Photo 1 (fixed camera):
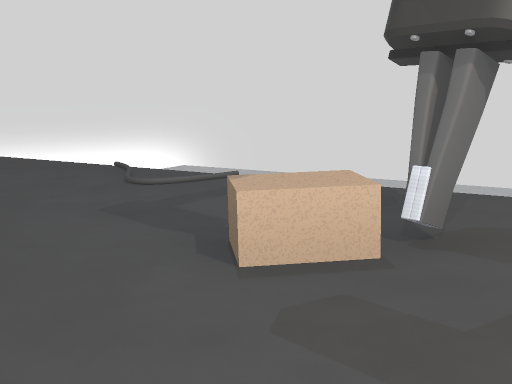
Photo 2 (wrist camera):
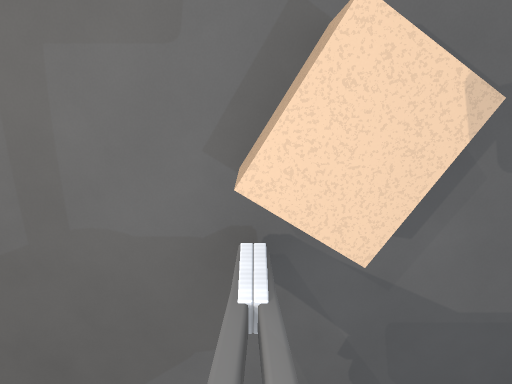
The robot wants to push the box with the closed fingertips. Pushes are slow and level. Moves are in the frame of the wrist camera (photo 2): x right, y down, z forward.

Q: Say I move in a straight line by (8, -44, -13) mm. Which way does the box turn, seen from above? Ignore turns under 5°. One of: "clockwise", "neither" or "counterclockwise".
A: clockwise

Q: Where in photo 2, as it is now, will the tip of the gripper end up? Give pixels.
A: (271, 164)

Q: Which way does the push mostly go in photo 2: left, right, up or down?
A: up

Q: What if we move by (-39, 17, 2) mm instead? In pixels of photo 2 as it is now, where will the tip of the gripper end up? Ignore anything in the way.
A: (172, 293)
